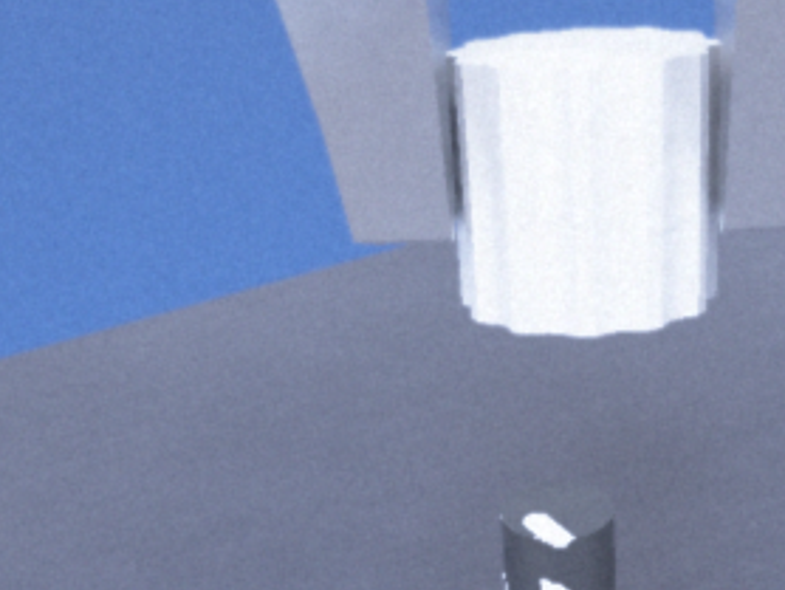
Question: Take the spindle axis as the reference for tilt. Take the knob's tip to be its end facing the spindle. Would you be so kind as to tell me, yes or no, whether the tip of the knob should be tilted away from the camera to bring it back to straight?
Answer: Yes
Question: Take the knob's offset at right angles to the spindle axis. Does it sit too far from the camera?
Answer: Yes.
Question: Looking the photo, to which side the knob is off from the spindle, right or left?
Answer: Right
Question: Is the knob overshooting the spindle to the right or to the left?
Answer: right
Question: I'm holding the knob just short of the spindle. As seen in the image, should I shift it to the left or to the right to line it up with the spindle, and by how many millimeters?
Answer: To the left, 3 mm
